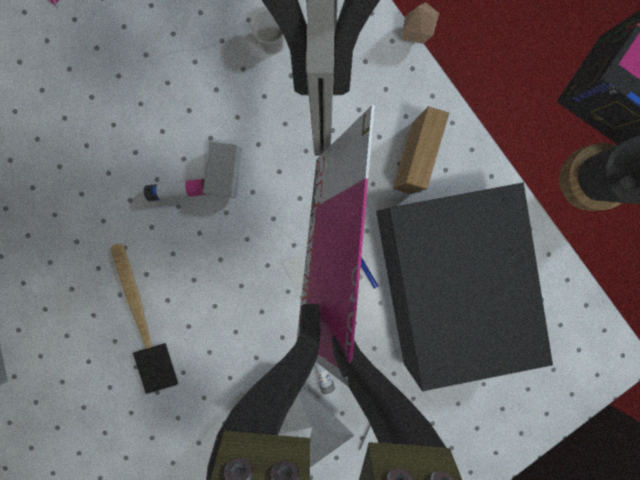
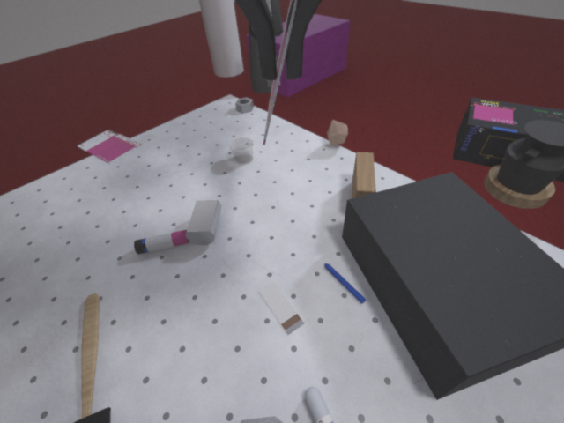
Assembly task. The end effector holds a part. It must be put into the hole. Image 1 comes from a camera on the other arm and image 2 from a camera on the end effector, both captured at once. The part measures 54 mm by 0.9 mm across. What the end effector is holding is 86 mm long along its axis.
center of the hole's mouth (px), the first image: (321, 124)
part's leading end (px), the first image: (339, 136)
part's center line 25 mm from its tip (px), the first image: (333, 198)
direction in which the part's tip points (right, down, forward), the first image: [0.10, -0.99, 0.14]
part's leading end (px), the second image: (281, 47)
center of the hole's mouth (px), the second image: (267, 33)
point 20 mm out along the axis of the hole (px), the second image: (269, 36)
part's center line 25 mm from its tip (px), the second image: (280, 54)
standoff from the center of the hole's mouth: 1 mm
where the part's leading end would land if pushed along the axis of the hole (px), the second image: (281, 47)
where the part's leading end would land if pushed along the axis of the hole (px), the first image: (339, 134)

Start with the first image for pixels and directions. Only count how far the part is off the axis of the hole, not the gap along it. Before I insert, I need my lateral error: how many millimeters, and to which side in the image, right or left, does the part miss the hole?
7 mm, right

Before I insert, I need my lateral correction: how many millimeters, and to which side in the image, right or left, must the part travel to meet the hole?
7 mm, left

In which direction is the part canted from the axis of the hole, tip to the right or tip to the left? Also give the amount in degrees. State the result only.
right, 5°

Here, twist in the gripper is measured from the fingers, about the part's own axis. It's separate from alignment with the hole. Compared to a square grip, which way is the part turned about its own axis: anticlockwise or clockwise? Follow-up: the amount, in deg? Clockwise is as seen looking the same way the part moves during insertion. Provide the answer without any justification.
clockwise, 15°

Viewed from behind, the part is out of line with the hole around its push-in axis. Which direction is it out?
Clockwise

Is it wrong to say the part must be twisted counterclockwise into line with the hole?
No

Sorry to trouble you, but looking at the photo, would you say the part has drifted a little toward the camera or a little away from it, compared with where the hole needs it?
away

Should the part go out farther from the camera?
No

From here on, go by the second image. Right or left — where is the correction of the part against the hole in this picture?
Left

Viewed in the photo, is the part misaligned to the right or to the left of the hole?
Right
